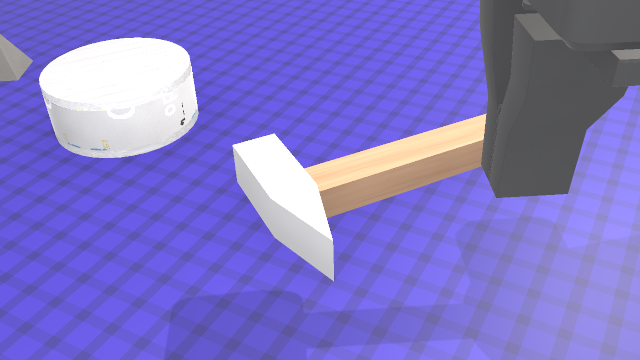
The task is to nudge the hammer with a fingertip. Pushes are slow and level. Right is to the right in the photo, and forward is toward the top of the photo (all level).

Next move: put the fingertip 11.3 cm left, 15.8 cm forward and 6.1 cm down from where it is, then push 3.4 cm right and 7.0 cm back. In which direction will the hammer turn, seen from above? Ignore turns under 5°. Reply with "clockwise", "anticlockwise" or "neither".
neither
